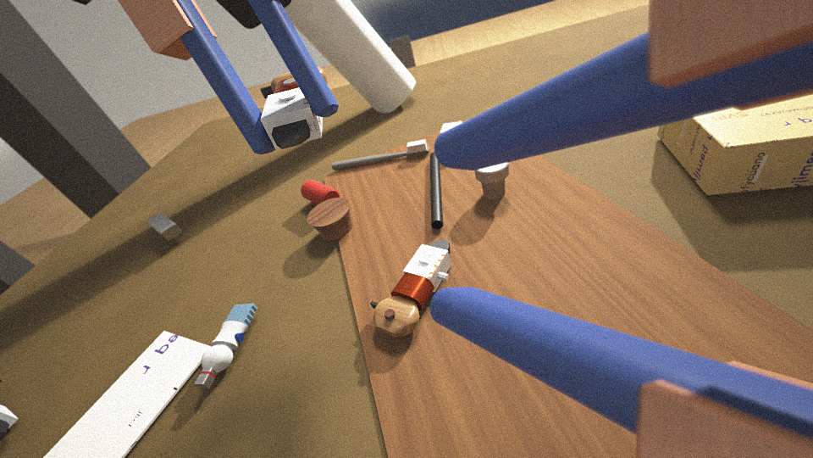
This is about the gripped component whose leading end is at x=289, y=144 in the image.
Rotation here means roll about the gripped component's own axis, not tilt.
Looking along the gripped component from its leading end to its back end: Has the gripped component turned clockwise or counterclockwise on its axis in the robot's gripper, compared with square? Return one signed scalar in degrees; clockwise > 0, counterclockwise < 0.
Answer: 17
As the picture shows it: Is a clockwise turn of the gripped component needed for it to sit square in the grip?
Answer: No
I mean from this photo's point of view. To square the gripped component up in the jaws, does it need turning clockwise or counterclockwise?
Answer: Counterclockwise
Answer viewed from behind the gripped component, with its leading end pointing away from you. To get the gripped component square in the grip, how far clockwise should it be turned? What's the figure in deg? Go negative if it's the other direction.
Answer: 17
